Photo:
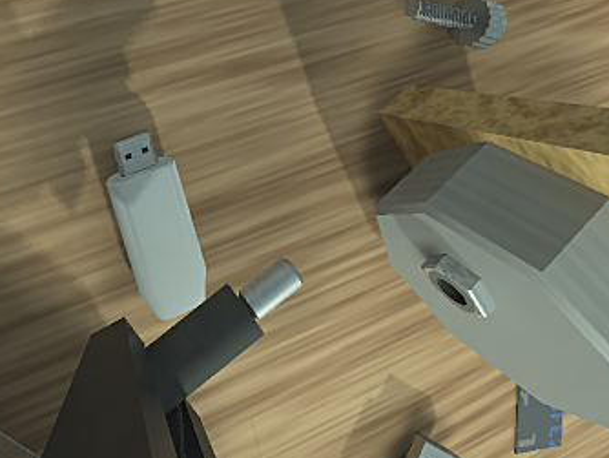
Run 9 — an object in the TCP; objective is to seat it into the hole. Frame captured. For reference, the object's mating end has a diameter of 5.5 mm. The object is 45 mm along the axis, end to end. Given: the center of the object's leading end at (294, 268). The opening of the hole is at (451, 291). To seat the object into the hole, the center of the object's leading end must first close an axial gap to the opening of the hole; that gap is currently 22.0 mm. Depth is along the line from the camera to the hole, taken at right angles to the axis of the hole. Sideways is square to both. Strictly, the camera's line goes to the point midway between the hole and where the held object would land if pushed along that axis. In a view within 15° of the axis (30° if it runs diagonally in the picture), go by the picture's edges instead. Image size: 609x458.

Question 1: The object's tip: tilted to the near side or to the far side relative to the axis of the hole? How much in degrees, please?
6 degrees to the near side

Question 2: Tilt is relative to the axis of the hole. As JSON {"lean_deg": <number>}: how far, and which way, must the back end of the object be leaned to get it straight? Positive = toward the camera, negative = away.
{"lean_deg": 6}

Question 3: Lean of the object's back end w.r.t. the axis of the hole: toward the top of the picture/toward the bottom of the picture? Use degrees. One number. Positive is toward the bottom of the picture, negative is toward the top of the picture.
-5

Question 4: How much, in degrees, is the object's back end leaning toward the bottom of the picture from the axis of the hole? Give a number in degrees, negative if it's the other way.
-5

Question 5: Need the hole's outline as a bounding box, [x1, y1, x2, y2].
[436, 278, 466, 305]

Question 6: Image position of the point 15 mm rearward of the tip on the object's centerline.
(227, 322)

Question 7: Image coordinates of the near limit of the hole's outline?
(456, 288)

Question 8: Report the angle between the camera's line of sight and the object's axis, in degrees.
83

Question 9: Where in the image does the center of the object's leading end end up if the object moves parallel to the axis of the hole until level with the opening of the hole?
(380, 187)
